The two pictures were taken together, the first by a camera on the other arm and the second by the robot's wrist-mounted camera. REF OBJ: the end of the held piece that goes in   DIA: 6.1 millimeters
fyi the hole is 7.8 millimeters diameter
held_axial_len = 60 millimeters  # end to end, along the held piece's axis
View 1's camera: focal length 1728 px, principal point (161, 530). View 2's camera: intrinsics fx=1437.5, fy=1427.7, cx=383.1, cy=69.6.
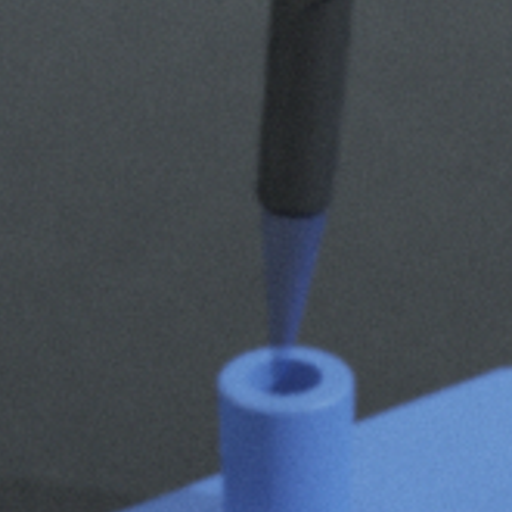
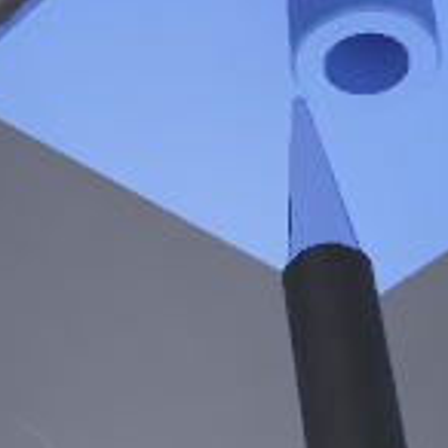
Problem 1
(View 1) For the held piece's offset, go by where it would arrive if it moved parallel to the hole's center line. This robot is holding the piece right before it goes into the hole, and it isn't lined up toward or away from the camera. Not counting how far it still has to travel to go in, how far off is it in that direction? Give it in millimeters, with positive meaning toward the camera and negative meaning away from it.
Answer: +6.2 mm

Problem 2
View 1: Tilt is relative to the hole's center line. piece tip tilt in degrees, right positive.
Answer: -6

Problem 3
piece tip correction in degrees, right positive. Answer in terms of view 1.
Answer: 6

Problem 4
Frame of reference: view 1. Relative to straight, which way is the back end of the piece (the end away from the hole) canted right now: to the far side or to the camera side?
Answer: Far side

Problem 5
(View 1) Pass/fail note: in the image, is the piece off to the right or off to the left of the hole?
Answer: Off to the left

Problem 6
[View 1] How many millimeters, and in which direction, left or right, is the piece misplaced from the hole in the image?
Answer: 0.6 mm, left
